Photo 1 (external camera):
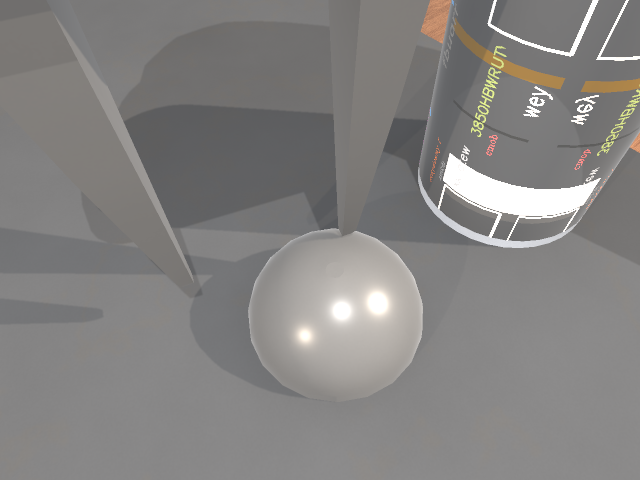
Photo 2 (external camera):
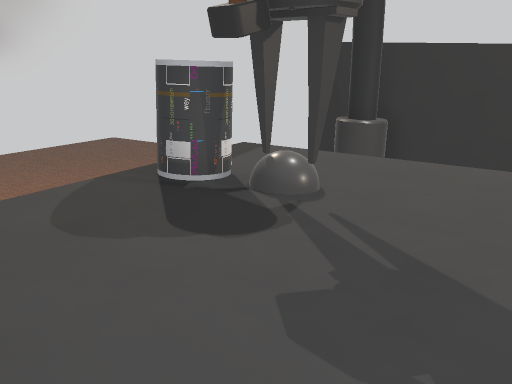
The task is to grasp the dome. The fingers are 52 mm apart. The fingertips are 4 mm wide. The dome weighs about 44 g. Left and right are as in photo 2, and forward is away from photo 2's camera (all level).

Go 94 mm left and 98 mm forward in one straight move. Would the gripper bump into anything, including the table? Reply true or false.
true
